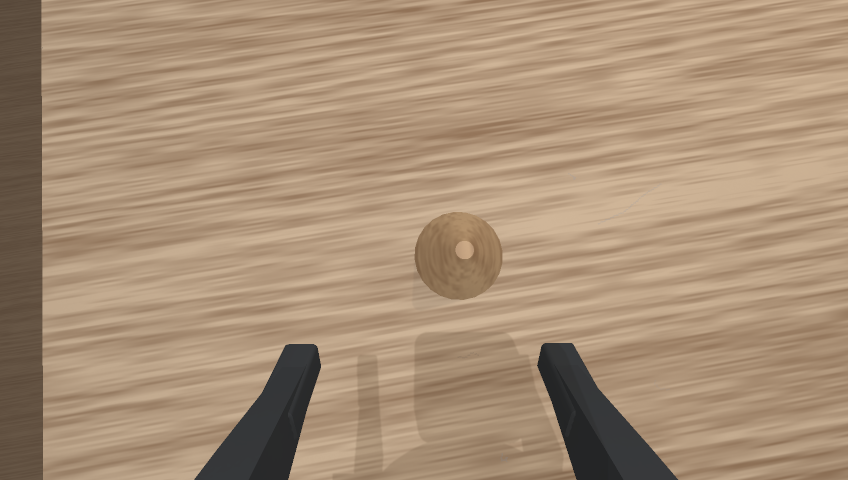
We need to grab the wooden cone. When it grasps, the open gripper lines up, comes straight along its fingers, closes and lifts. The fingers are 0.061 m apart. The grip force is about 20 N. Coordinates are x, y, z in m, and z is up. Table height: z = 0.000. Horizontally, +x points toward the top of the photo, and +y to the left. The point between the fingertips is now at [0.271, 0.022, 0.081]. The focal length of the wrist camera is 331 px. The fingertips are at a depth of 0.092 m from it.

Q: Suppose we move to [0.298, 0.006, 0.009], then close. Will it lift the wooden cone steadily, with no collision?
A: No.

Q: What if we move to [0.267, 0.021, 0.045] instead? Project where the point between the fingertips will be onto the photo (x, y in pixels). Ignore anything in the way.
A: [430, 347]

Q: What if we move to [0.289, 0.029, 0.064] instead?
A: [409, 288]

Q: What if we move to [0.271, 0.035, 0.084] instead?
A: [383, 357]

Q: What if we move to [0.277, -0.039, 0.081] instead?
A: [647, 333]

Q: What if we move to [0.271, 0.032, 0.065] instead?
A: [398, 345]

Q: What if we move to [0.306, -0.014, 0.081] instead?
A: [551, 233]
